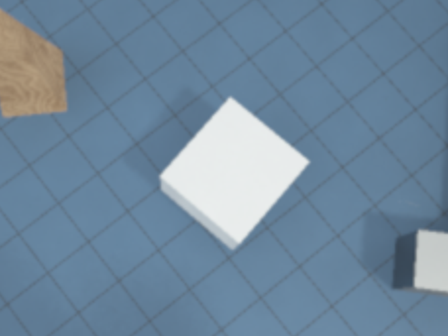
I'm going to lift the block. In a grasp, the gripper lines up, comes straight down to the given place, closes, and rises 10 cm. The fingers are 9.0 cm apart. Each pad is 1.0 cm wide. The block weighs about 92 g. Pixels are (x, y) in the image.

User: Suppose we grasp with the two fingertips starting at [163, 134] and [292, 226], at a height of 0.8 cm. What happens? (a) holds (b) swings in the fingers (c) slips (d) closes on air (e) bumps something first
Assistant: a
